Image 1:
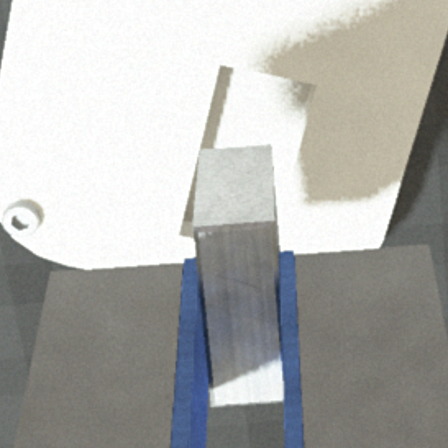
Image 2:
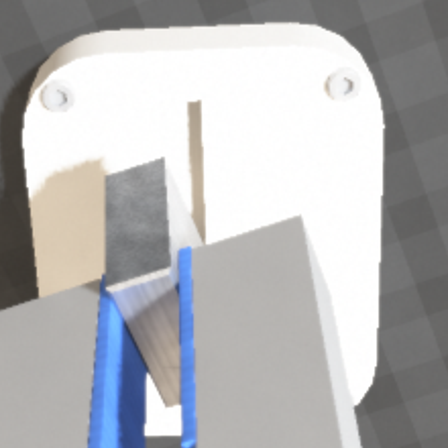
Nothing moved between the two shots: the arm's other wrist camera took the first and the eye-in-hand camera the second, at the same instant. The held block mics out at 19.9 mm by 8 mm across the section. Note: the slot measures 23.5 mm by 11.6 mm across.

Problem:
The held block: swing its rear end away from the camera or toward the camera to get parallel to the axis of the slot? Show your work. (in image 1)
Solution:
If it were straight, the held block would be seen about 29° from end-on
It's seen about 22° from end-on
Its rear end leans 29 - 22 = 7° toward the camera, so its leading end points away from the camera
So: Away

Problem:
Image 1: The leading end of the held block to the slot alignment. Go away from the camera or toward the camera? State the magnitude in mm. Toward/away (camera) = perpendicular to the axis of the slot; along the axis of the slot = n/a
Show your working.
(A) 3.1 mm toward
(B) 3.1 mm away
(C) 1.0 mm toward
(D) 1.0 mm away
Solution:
Image 1: leading end at (243, 228), slot at (245, 162)
Image 2: leading end at (162, 223), slot at (162, 179)
Let g be the gap along the axis, d the offset away from image 1's camera, and s the offset to the right in image 1
s ≈ -0.2 mm
In image 1 it looks 7.5 mm out along the axis: 0.44 g + 0.9 d = 7.5
In image 2 it looks 5.7 mm out along the axis: 0.44 g - 0.86 d + 0.24 s = 5.7
Solving: g = 15.0 mm, d = 1.0 mm
So: C

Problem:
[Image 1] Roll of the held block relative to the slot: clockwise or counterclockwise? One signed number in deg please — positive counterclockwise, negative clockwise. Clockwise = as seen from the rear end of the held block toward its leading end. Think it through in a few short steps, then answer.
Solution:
Across its leading end, its midline runs from (212, 230) to (273, 225)
Matched to the slot, that would run from (213, 221) to (273, 234)
So it's rolled about 18° counterclockwise
So: 18

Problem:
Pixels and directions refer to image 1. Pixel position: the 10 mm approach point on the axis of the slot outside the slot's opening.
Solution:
(245, 200)

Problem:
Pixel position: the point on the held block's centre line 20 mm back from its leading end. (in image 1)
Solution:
(242, 300)

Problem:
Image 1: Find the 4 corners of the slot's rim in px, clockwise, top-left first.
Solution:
(219, 64), (316, 85), (270, 254), (178, 235)

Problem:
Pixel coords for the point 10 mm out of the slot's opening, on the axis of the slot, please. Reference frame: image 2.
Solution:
(162, 212)

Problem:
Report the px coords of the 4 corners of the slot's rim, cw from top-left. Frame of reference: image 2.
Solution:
(115, 103), (201, 100), (207, 251), (126, 254)

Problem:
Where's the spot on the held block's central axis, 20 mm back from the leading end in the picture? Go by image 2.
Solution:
(167, 320)

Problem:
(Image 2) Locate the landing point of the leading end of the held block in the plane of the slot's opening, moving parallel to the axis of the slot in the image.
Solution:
(162, 173)

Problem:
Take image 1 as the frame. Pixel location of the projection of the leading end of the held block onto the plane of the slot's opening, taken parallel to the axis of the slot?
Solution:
(243, 169)

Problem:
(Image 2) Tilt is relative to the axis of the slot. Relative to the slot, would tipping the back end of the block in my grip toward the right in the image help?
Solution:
No

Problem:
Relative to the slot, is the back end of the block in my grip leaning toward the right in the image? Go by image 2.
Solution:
Yes
